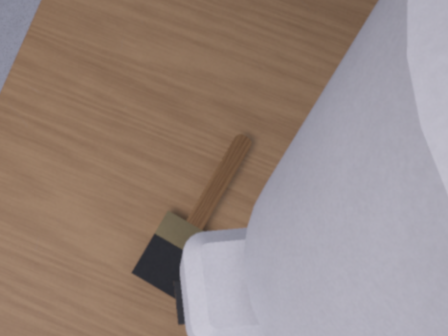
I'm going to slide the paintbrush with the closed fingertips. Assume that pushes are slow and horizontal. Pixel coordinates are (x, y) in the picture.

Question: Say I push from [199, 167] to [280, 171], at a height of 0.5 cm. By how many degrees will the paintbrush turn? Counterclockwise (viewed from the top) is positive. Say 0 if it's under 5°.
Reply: -28
